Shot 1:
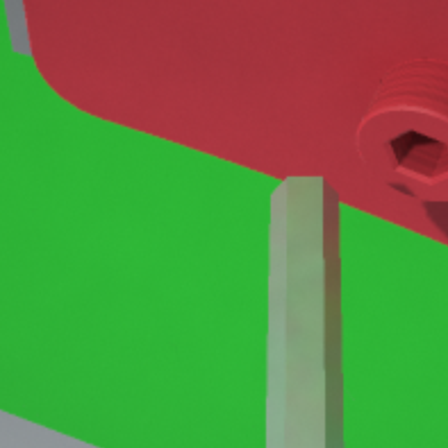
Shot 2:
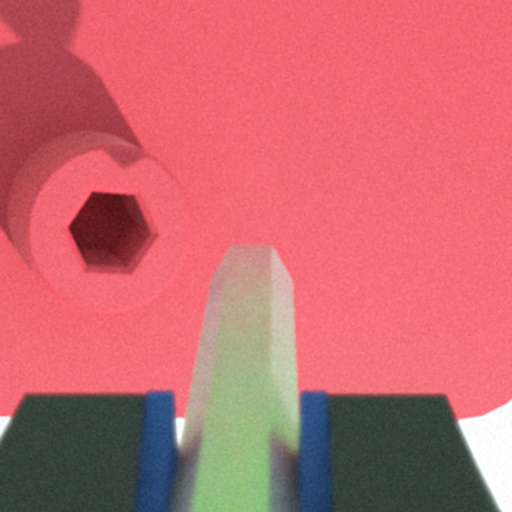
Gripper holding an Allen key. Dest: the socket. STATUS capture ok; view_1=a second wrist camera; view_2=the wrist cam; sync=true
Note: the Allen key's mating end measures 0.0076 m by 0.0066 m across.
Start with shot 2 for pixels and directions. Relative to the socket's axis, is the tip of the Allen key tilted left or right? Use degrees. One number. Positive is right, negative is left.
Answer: 21
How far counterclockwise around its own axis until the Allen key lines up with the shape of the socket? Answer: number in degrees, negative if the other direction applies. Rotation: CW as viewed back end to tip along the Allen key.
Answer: -8
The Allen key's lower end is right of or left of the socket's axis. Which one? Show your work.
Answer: Tip at (251, 278), socket at (111, 231)
Gap along the axis ≈ 12.1 mm
Pushed straight in, it lands at (211, 250)
Its miss has a component of 99.0 px right
Scale that way ≈ 9.74 px/mm
Offset = 99.0 / 9.74 = 10.2 mm
Answer: right
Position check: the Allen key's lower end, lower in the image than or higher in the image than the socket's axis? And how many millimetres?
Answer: 2.9 mm lower
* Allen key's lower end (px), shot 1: (304, 191)
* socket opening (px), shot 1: (420, 158)
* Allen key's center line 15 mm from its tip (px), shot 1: (304, 303)
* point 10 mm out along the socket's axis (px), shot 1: (395, 218)
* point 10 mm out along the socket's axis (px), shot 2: (138, 253)
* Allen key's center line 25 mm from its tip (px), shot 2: (246, 357)
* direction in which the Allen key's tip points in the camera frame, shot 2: [-0.04, -0.35, 0.93]
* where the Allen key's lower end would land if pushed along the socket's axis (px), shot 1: (340, 119)
